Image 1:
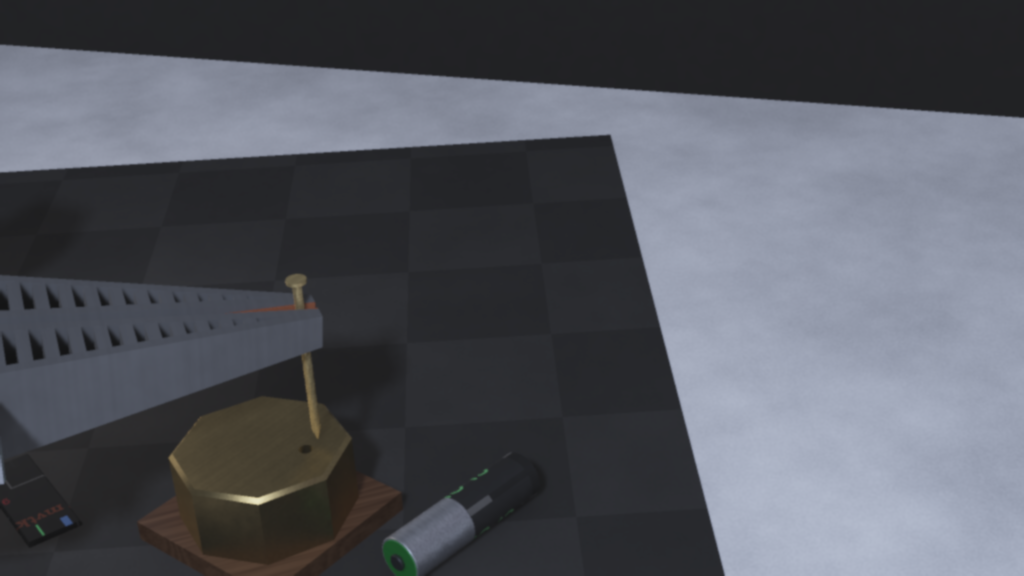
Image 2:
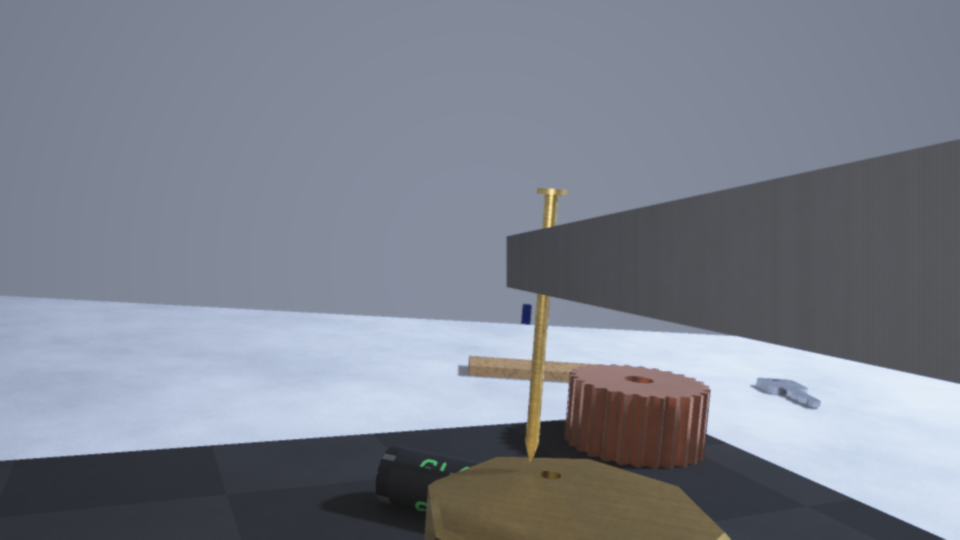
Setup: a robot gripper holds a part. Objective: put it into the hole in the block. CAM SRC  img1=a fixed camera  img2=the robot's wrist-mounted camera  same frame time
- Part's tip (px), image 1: (317, 438)
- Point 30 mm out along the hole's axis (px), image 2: (563, 315)
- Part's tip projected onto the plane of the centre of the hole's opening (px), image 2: (529, 469)
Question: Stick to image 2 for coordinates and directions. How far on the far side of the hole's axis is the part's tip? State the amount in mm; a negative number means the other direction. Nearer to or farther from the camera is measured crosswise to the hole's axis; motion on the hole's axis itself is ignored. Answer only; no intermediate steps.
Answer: 1.4
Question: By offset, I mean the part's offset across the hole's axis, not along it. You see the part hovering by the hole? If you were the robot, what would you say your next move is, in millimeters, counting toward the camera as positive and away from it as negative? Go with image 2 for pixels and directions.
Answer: +1.4 mm
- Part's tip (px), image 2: (530, 461)
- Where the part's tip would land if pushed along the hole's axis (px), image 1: (318, 443)
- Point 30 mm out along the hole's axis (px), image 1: (293, 358)
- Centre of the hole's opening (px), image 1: (305, 449)
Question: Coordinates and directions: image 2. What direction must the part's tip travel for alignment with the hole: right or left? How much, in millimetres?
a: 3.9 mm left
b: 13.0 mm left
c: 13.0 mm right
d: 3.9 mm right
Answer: d
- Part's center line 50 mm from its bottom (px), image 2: (551, 195)
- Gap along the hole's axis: 1.6 mm
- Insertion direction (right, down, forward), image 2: [-0.07, 0.99, 0.08]
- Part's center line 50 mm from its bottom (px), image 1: (296, 283)
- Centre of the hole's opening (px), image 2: (550, 474)
